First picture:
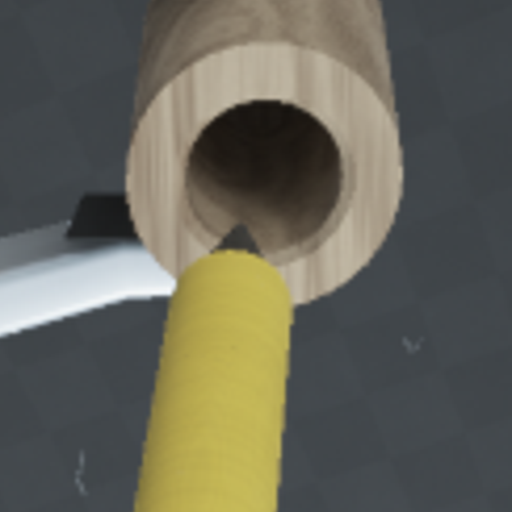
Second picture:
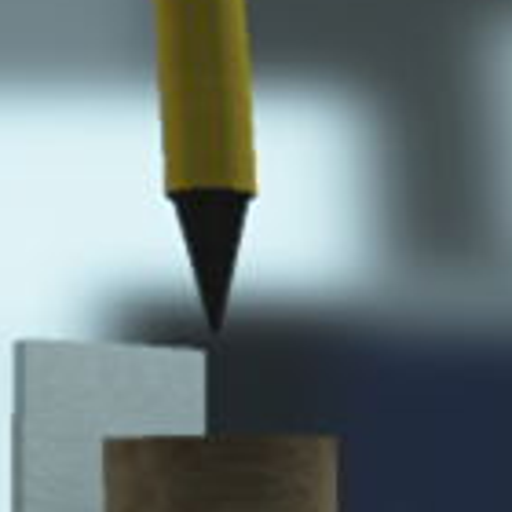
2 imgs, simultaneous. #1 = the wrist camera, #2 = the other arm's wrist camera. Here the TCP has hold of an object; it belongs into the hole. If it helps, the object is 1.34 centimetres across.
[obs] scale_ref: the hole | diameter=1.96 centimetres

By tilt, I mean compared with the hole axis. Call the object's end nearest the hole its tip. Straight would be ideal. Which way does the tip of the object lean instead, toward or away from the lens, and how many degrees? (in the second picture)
Away from the lens, 3°

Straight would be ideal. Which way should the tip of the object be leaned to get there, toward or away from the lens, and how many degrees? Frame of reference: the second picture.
Toward the lens, 3°

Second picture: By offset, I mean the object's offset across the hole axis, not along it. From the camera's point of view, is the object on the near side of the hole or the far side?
The near side.

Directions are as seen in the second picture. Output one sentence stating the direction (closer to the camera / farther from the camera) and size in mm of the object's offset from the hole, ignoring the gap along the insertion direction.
The object is 2.9 mm closer to the camera.
